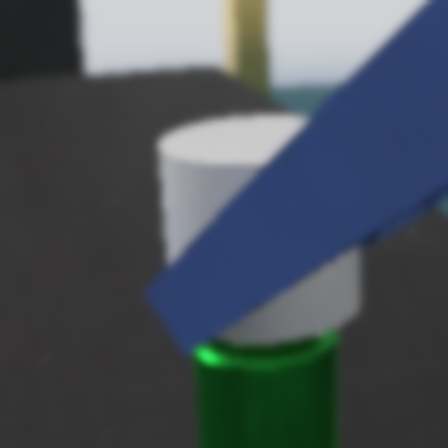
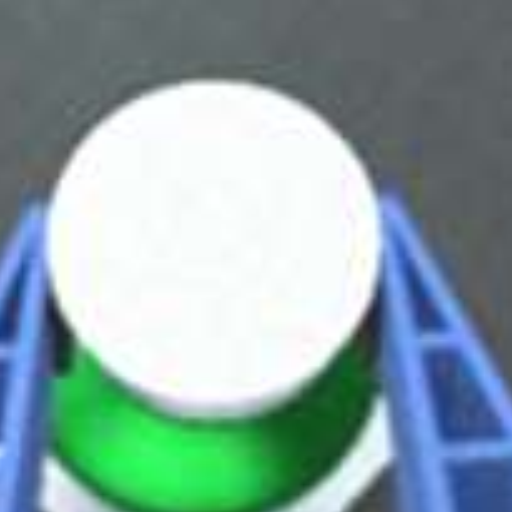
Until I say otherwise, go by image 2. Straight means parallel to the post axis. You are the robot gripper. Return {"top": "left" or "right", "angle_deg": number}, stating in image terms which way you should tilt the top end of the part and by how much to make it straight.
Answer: {"top": "right", "angle_deg": 2}

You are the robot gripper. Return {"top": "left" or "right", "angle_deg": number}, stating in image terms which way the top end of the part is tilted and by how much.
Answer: {"top": "left", "angle_deg": 2}

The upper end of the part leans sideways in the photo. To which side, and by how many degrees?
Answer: Left, 2°
